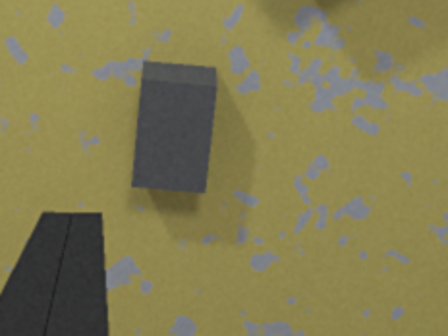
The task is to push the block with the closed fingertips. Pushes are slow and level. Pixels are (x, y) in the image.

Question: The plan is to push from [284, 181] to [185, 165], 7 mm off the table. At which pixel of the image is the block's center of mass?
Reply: [174, 126]

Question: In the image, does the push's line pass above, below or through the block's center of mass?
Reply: Below it

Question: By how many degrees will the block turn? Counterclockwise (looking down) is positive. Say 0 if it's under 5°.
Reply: -23
